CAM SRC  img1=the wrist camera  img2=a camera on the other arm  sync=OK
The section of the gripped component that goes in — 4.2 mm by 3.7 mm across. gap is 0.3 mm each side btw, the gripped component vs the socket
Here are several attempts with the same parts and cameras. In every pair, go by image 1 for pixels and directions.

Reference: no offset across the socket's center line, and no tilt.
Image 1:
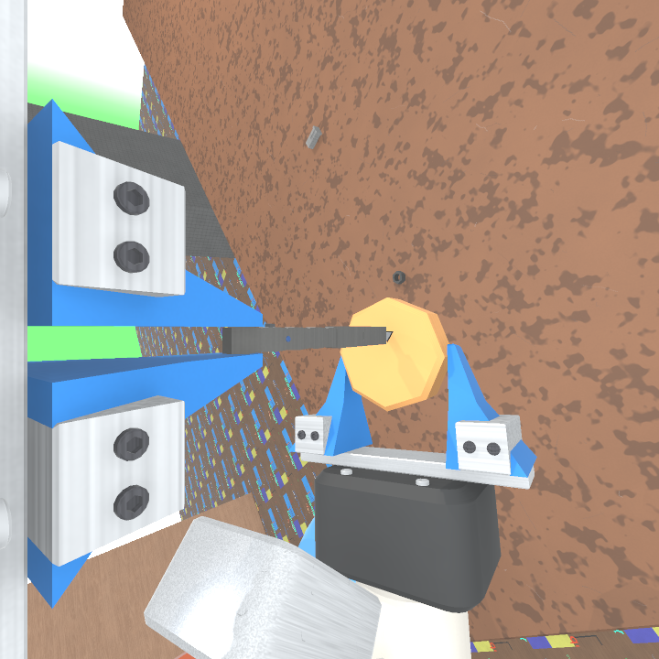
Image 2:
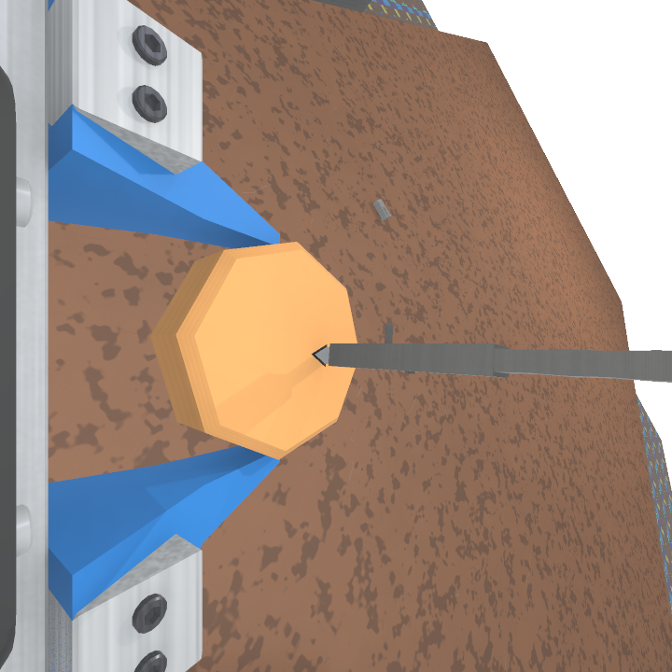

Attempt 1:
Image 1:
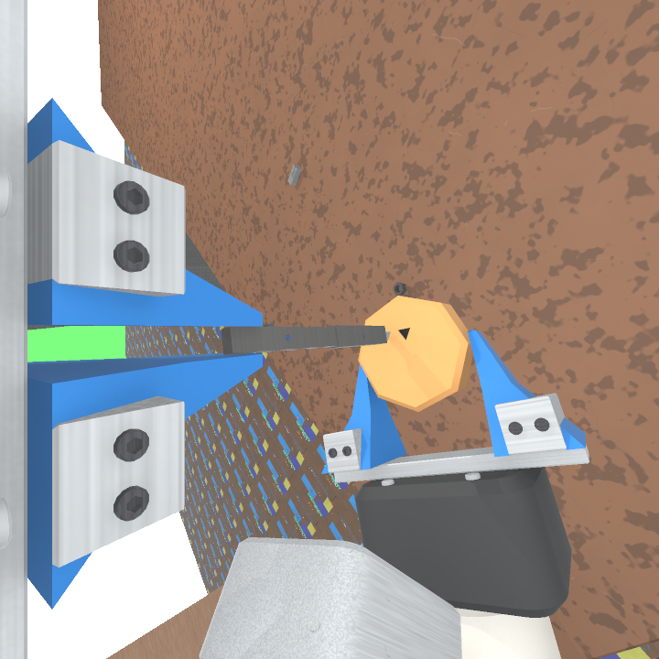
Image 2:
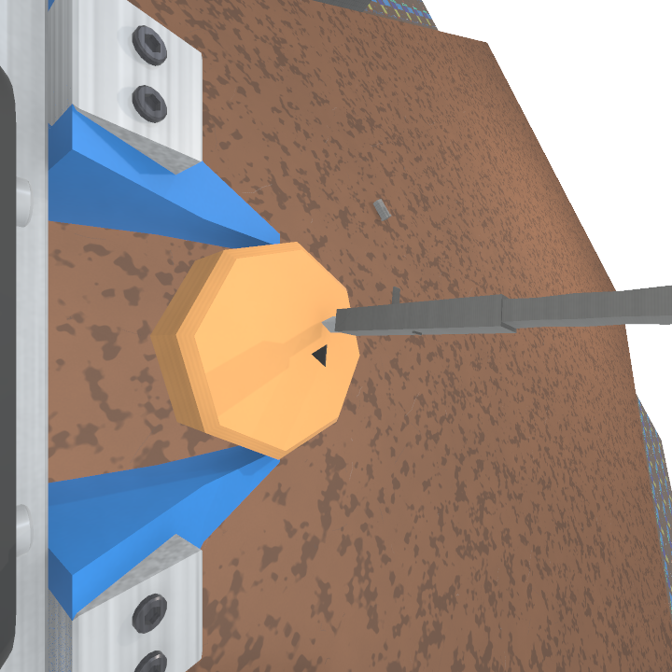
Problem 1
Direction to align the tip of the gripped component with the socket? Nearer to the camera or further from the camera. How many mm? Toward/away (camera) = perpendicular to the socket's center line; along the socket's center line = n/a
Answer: 7.9 mm nearer
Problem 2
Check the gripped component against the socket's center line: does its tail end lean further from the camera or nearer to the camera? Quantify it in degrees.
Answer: 0°
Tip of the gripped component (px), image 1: x=387, y=335
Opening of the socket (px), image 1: x=404, y=332
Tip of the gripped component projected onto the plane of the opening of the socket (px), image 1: x=388, y=335

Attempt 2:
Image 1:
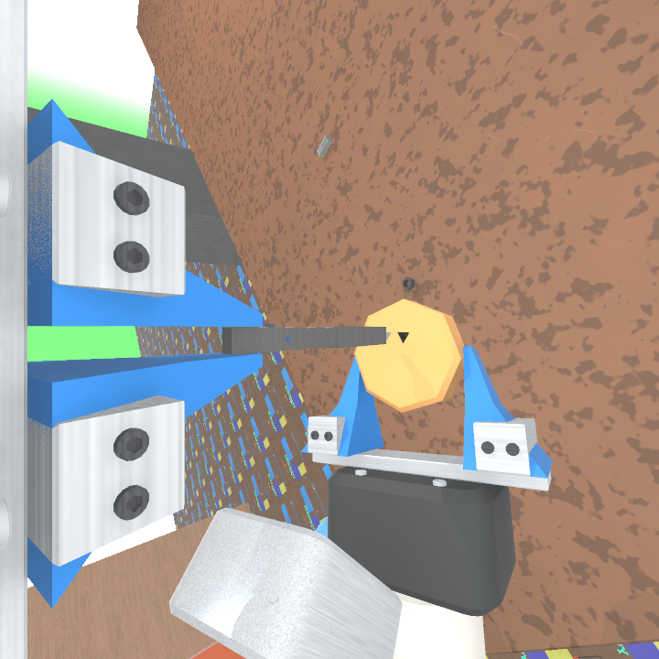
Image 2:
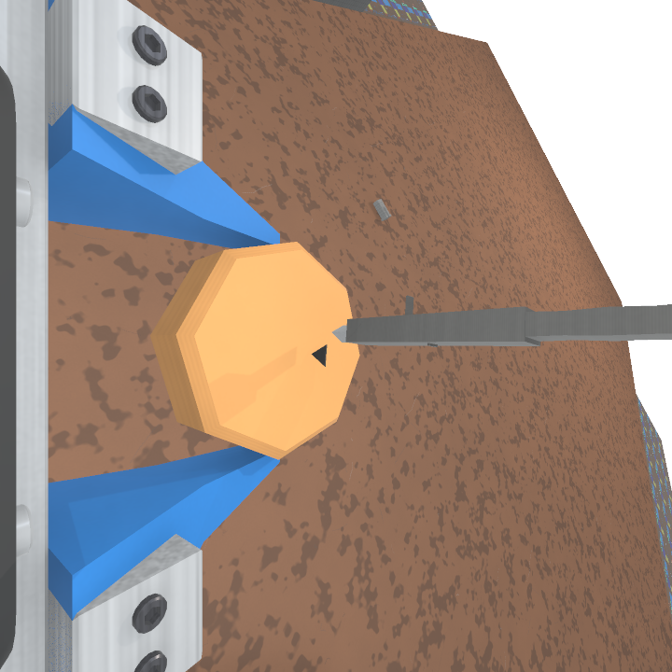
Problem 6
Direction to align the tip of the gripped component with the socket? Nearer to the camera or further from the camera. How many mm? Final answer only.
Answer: 5.5 mm nearer
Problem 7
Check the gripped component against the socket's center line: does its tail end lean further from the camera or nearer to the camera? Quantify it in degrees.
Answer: 0°
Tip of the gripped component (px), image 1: x=387, y=335
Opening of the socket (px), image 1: x=403, y=336
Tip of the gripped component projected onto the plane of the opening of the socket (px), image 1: x=392, y=335

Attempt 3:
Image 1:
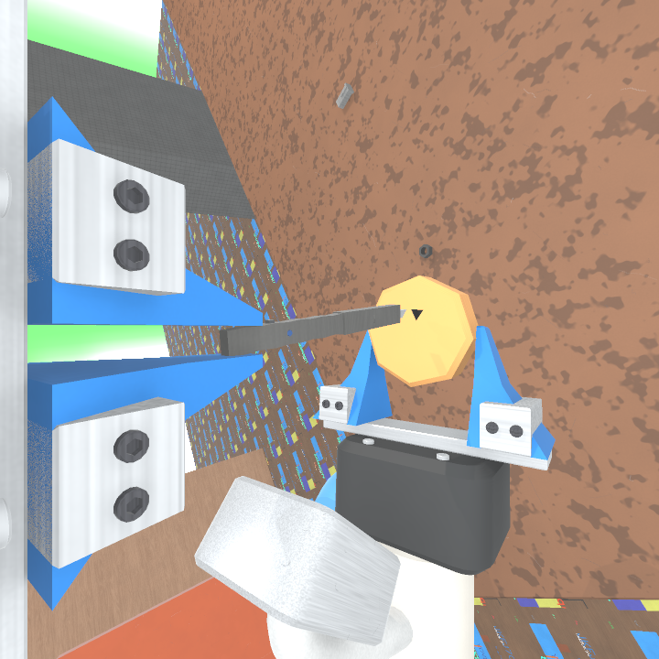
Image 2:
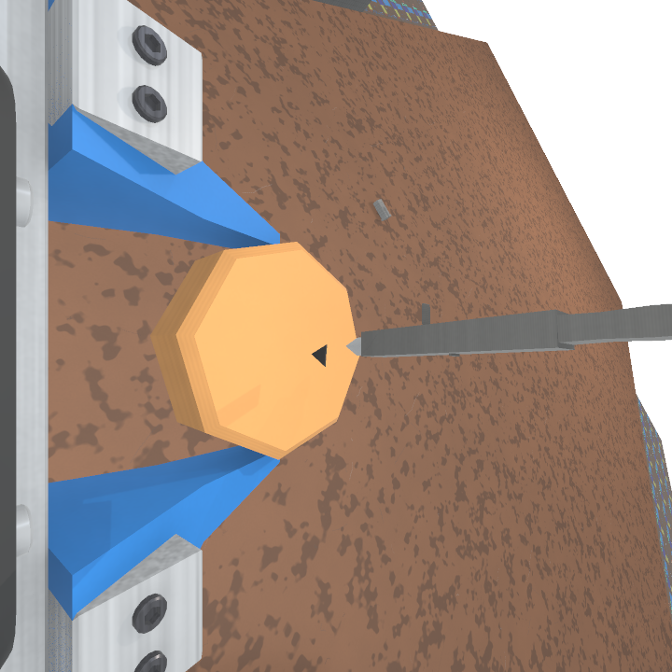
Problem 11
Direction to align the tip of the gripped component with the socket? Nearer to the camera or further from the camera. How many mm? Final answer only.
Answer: 2.2 mm nearer
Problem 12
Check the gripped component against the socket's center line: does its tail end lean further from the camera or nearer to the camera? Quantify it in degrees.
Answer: 3° further
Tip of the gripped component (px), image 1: x=402, y=312
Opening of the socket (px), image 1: x=416, y=313
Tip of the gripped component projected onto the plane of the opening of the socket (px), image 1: x=412, y=311

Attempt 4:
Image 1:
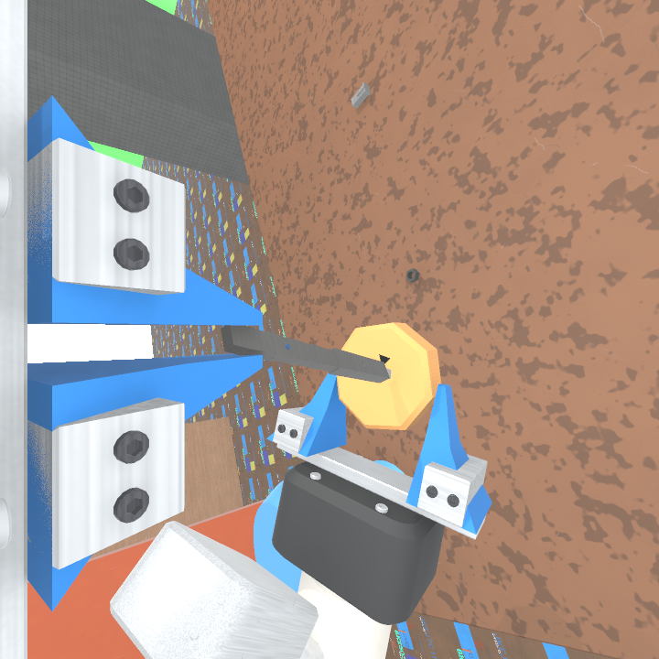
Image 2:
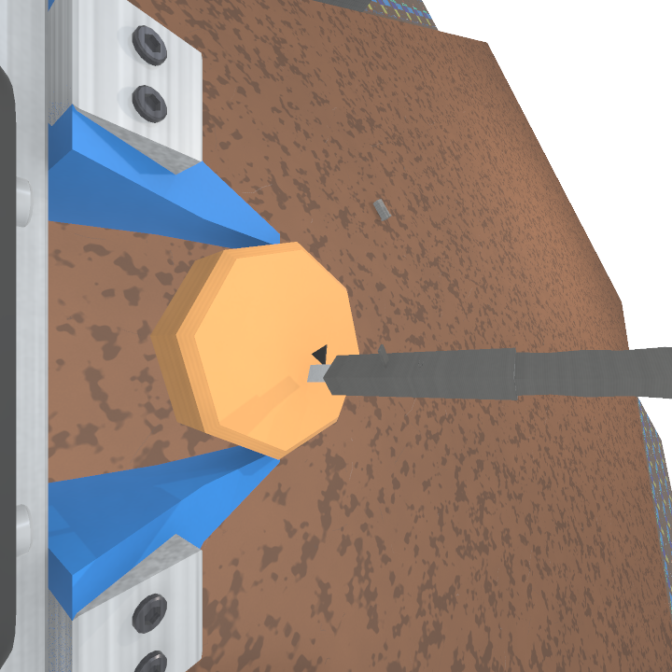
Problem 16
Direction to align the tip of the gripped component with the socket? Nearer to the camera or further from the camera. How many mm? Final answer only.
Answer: 2.0 mm further
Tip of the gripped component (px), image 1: x=388, y=374
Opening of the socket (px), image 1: x=383, y=359
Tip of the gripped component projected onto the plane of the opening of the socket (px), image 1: x=390, y=373

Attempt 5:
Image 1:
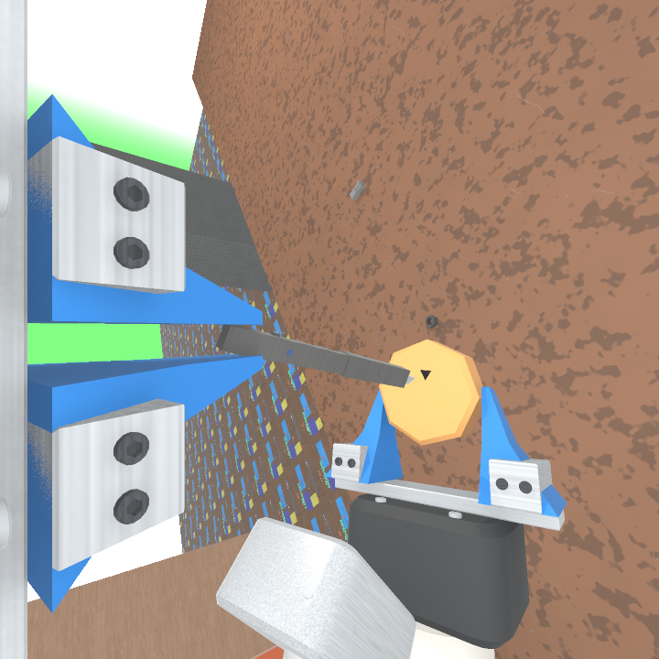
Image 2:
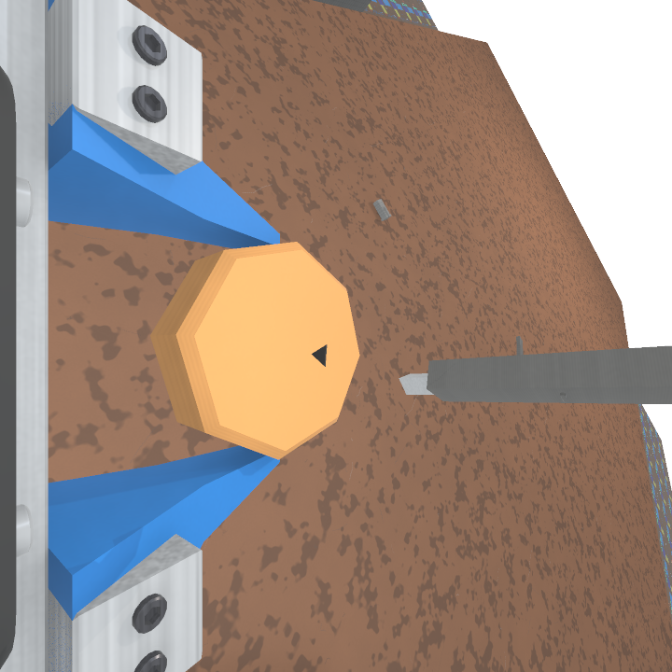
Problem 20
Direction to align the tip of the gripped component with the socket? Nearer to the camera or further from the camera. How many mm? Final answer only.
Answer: 4.7 mm further
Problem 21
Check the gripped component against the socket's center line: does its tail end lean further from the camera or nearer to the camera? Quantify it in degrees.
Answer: 6° further
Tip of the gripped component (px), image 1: x=410, y=378
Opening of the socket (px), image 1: x=425, y=373
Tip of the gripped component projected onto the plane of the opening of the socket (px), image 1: x=434, y=379
